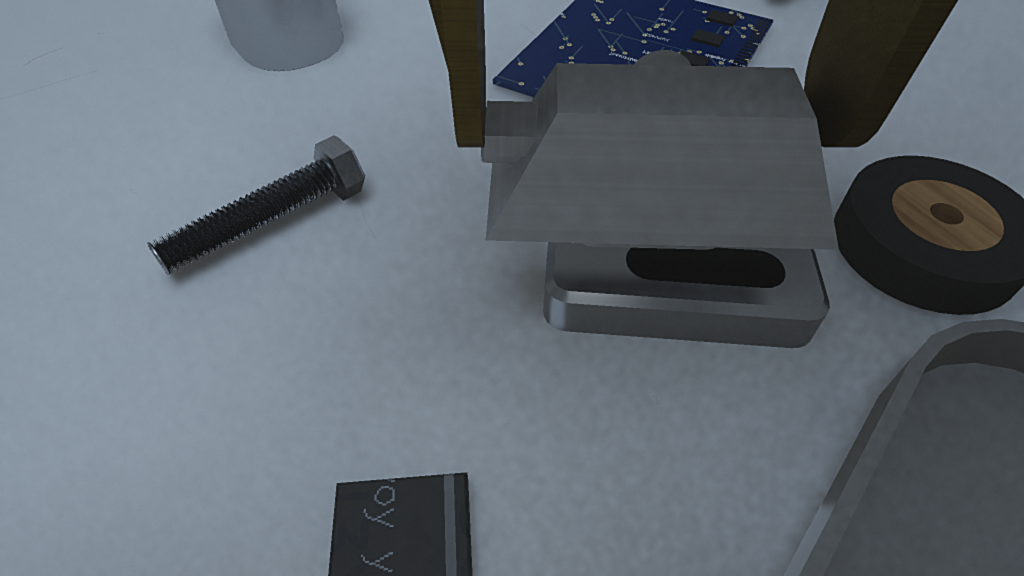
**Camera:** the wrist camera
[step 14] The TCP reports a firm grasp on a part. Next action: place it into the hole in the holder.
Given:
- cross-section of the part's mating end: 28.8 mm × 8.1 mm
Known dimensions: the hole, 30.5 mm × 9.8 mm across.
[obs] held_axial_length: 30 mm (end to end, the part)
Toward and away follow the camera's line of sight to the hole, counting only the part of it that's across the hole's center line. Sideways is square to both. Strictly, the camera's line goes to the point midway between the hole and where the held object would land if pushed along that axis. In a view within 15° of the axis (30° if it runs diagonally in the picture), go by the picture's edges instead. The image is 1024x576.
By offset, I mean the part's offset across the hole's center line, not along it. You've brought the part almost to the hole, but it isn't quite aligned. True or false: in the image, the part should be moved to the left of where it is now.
False
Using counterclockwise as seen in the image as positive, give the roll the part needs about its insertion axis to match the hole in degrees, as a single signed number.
-3.2
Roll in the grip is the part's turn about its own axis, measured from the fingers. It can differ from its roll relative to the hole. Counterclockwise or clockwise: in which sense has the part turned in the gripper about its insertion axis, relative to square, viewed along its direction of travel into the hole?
Clockwise
